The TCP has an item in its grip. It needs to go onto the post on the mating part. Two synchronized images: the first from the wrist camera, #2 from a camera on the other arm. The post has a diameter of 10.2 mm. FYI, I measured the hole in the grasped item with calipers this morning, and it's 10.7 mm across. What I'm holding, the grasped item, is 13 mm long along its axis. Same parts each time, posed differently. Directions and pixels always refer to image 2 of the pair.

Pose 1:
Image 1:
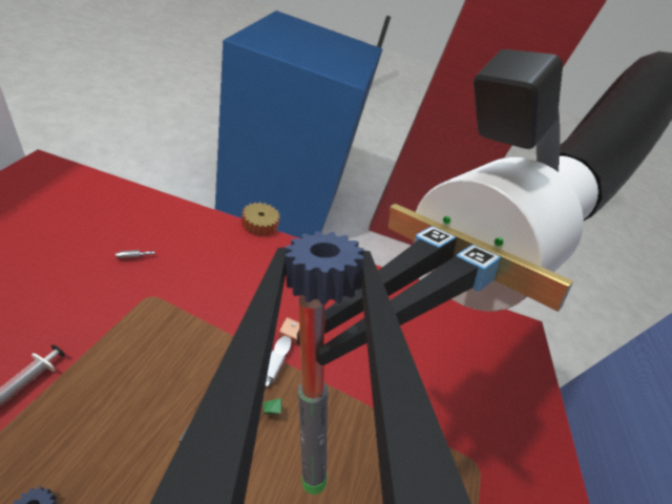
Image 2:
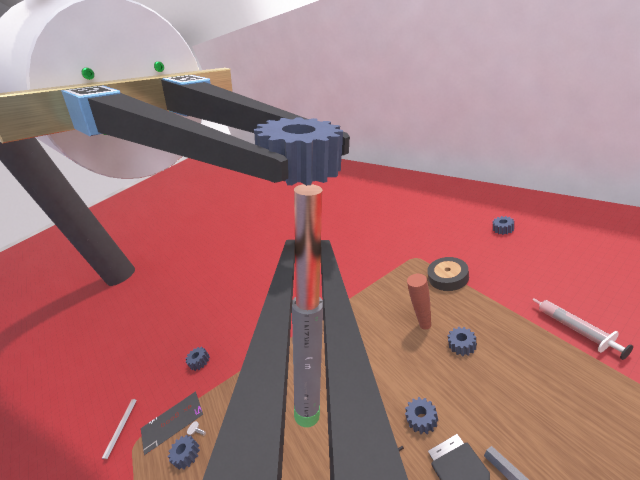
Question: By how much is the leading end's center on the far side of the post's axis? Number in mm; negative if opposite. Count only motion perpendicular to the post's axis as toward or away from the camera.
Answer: -3
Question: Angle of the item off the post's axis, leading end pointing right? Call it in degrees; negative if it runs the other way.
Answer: 0
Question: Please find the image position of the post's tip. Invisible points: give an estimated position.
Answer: [308, 189]

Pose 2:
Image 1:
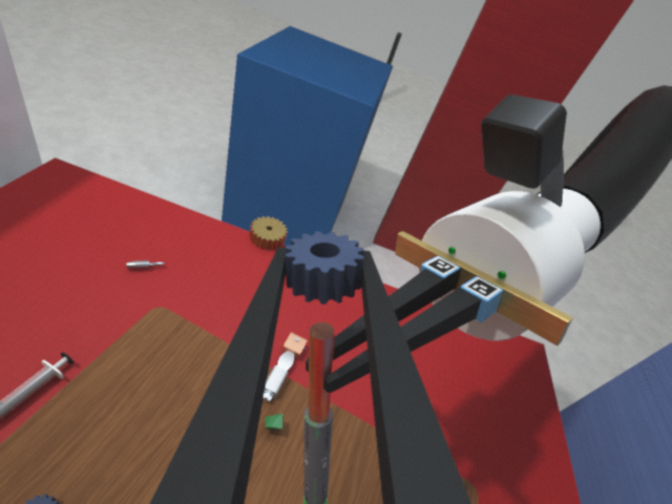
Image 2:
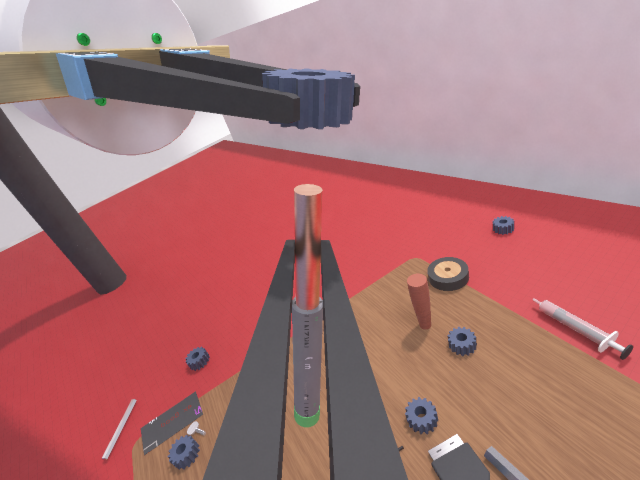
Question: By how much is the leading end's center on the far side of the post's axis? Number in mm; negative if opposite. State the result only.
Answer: 0
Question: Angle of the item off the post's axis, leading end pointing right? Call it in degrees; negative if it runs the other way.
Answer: 0
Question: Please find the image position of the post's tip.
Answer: [308, 189]
